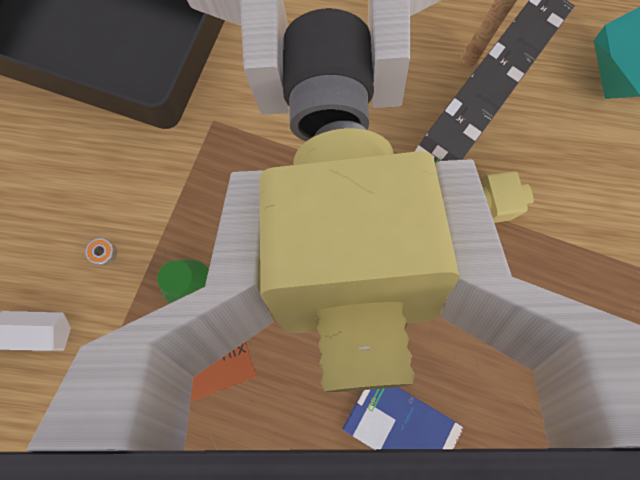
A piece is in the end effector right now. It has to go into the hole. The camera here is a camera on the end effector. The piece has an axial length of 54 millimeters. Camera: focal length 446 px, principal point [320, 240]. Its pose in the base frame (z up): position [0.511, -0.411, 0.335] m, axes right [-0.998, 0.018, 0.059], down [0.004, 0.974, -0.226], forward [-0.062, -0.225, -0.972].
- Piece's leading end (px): [340, 139]
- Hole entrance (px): [329, 126]
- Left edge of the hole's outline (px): [299, 127]
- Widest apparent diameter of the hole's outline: 59 px
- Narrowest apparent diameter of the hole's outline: 30 px
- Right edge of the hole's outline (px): [359, 125]
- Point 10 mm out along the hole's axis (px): [330, 166]
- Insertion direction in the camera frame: [-0.02, -0.97, 0.26]
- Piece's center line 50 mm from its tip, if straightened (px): [348, 367]
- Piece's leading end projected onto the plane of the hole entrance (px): [340, 125]
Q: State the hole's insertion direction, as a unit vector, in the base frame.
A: [0.00, -1.00, -0.04]
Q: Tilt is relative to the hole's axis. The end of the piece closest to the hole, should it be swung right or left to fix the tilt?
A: It should be swung right.
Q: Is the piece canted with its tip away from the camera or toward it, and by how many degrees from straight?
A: Tip away from the camera, 11°
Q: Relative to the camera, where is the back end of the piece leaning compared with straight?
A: Toward the camera
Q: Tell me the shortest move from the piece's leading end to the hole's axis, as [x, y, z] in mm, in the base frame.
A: [2.5, 0.0, -0.4]
